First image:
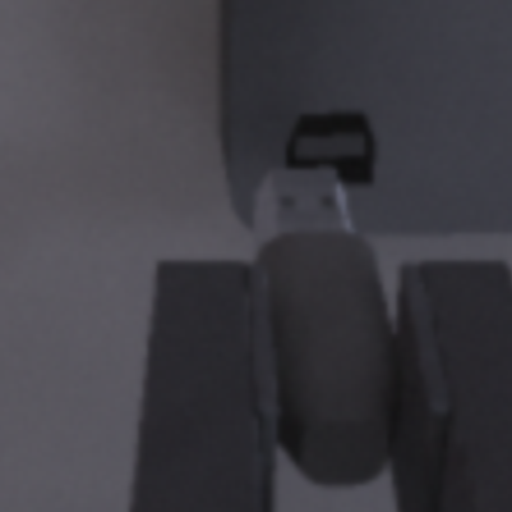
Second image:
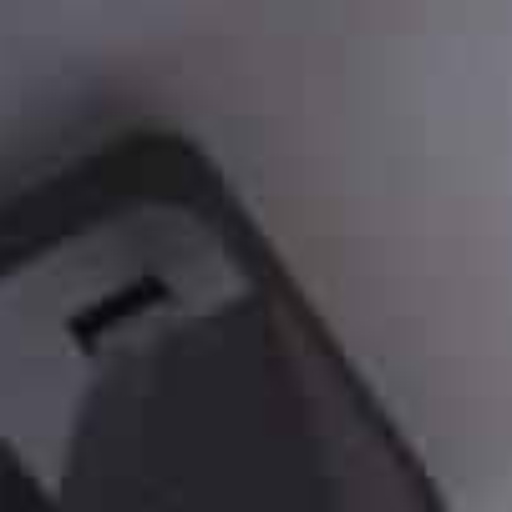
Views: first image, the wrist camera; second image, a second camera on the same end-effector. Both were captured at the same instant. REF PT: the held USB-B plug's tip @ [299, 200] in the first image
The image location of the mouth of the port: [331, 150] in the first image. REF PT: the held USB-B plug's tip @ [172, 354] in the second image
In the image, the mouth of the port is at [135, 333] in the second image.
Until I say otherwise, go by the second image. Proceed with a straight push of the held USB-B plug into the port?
No. Tilt the held USB-B plug's back end 3° to the right and 5° away from the viewer, pivoting on its tip. Shift the held USB-B plug 2.8 mm to the left and 2.9 mm away from the viewer. Then guide it straight in.
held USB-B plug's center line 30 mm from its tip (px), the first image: [337, 414]
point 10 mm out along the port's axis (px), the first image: [344, 199]
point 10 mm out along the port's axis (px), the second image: [133, 399]
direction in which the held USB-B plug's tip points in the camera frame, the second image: [0.06, -0.35, 0.93]
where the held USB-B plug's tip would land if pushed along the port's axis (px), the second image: [172, 300]
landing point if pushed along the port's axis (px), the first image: [289, 159]

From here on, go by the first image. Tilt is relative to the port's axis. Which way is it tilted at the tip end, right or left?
right
